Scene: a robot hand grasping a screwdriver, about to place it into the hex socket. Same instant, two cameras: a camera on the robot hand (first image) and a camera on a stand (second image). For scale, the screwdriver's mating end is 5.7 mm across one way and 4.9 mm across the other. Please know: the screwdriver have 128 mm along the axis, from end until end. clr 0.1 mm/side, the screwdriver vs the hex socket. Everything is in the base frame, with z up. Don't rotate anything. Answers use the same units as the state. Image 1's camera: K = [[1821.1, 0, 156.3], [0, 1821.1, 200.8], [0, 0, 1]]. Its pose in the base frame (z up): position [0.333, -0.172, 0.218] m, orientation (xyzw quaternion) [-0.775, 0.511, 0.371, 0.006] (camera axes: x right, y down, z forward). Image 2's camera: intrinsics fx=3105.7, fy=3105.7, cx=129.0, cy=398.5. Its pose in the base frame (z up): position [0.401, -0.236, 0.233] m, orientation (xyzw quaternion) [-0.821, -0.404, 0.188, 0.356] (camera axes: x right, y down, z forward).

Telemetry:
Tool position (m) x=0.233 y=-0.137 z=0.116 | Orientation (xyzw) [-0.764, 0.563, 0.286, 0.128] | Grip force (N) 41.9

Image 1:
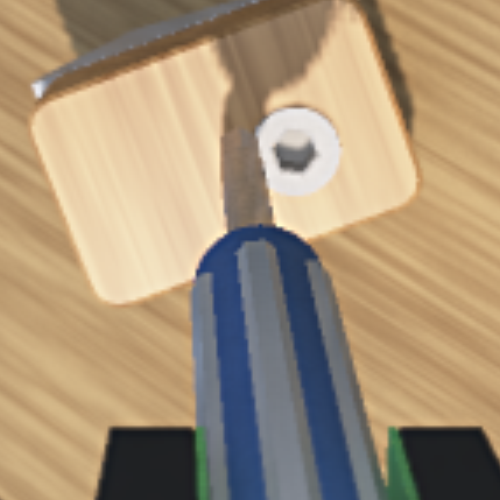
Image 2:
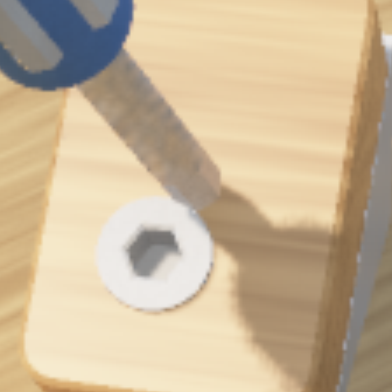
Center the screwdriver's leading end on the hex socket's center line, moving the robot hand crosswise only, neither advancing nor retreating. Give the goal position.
x=0.233 y=-0.144 z=0.112

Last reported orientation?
[-0.764, 0.563, 0.286, 0.128]
